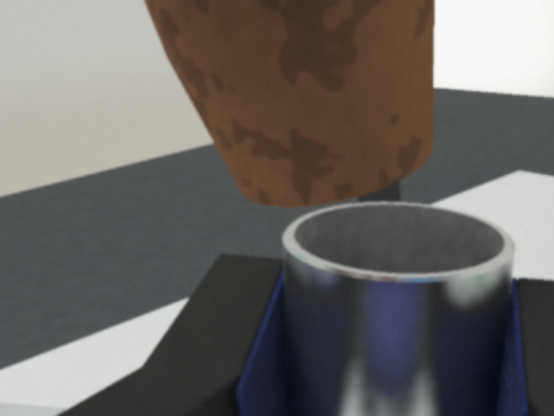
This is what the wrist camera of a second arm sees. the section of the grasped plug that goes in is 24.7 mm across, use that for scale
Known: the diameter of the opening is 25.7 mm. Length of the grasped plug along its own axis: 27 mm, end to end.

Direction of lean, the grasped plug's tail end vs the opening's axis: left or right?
Left

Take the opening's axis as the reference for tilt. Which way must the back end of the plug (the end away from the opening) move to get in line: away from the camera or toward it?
Away from the camera

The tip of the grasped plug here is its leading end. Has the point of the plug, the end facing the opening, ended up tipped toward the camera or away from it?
Away from it

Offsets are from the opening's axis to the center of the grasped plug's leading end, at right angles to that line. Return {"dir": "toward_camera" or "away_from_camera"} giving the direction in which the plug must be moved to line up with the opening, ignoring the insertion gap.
{"dir": "away_from_camera"}

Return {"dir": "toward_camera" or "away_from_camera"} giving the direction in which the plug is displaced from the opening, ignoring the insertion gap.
{"dir": "toward_camera"}
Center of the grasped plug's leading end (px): (336, 162)
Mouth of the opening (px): (400, 234)
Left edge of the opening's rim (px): (294, 231)
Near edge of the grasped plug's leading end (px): (333, 202)
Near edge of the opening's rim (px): (403, 273)
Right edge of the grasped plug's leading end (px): (432, 144)
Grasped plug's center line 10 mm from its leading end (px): (311, 61)
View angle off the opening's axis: 71 deg
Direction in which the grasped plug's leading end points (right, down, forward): [0.17, 0.82, 0.55]
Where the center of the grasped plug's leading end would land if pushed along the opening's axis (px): (335, 268)
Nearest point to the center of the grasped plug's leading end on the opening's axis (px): (404, 140)
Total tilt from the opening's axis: 15 deg
